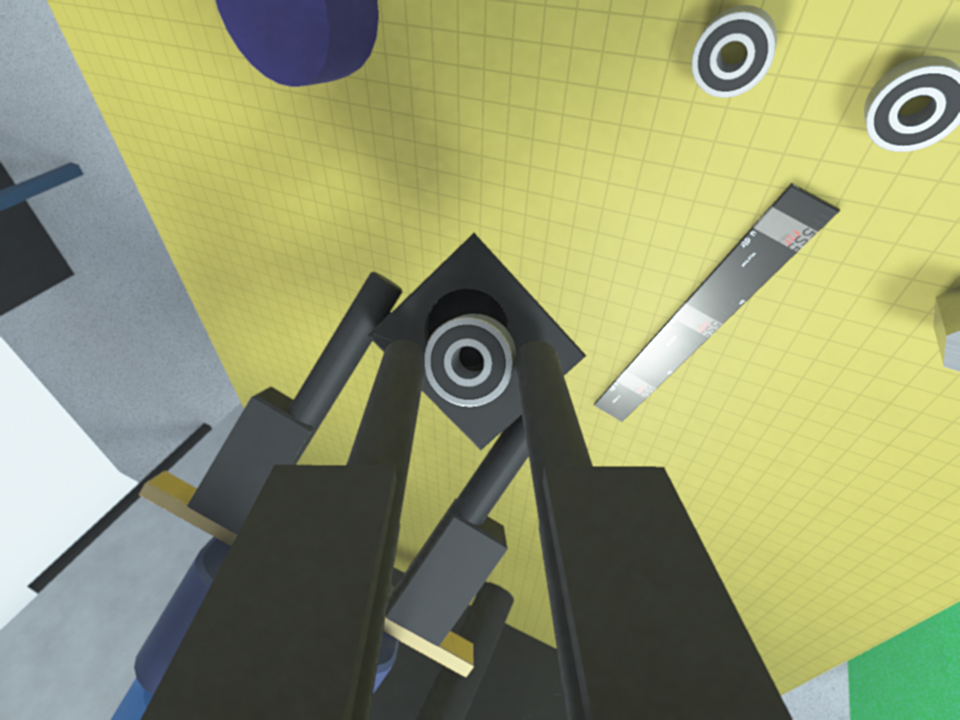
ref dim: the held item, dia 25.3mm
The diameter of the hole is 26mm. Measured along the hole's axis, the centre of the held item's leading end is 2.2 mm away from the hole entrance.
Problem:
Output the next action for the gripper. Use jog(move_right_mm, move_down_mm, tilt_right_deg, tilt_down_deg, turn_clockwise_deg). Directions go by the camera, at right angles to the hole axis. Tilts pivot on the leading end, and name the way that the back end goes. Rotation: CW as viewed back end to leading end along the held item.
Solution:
jog(-2.3, -7.1, 9, 0, 0)
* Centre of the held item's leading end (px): [474, 356]
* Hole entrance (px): [466, 331]
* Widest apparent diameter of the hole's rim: 85 px
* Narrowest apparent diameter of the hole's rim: 84 px
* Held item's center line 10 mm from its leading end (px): [468, 361]
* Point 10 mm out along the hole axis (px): [466, 335]
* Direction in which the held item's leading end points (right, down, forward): [0.16, -0.18, 0.97]
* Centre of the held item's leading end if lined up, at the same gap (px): [466, 332]
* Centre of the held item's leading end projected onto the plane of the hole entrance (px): [474, 354]
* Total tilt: 9°
